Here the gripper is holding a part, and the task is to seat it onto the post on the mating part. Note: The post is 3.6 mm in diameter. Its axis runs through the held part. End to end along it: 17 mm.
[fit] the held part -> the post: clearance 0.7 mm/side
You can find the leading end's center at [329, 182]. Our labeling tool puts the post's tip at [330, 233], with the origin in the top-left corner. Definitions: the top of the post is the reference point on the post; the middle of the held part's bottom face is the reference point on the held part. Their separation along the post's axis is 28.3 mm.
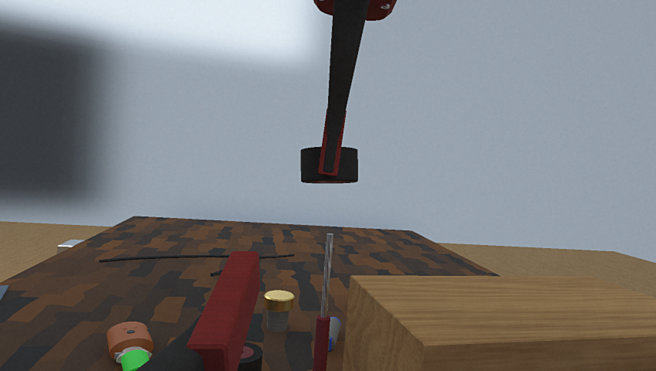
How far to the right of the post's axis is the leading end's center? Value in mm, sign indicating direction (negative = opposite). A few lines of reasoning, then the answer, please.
Leading end at [329, 182], post at [330, 233]
Gap along the axis ≈ 28.3 mm
Pushed straight on, it lands at [325, 233]
Its miss has a component of 4.9 px left
Scale that way ≈ 1.82 px/mm
Offset = 4.9 / 1.82 = 2.7 mm
So: -2.7

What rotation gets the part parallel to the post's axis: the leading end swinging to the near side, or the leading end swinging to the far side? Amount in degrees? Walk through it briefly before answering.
If it were straight, the part would be seen about 87° from end-on
It's seen about 93° from end-on
Its tail end leans 93 - 87 = 6° to the far side, so its leading end points to the near side
So: Far side, 6 degrees

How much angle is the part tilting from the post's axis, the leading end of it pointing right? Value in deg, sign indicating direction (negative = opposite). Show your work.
Leading end at [329, 182]
10 mm back along its center line: [329, 163]
If it were straight, that would be at [330, 163]
The difference has a component of 1.5 px left
At about 1.84 px/mm, that's 1.5 / 1.84 = 0.8 mm
Its tail end leans asin(0.8 / 10) = 5° that way, so its leading end points right
So: 5
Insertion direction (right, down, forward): [-0.08, 1.00, 0.06]
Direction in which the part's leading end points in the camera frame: [0.00, 1.00, -0.06]
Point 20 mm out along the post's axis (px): [333, 197]
